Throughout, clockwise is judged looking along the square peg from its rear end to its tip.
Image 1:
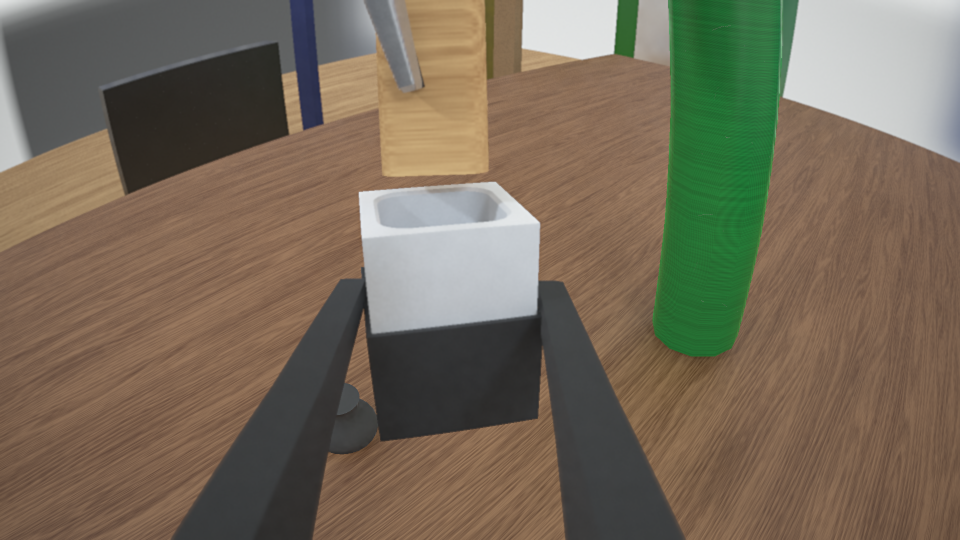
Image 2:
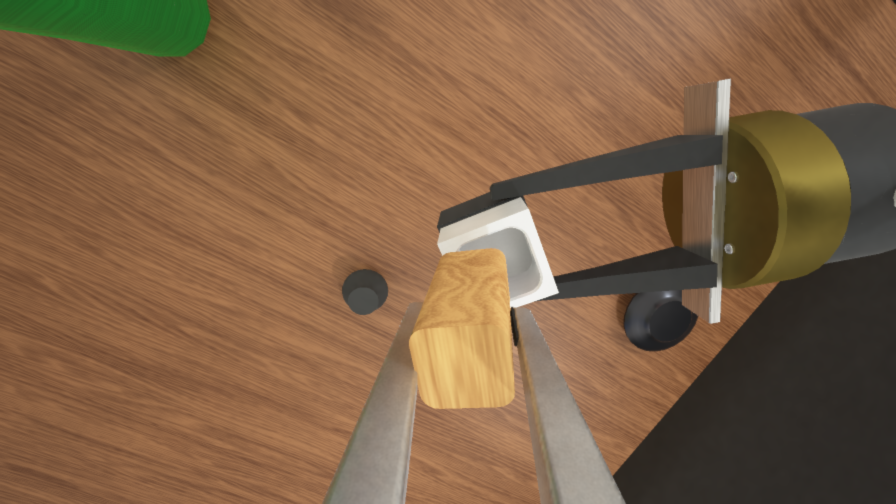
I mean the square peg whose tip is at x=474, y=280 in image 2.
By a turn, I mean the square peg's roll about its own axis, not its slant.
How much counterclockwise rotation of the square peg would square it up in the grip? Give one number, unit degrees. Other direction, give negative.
-12
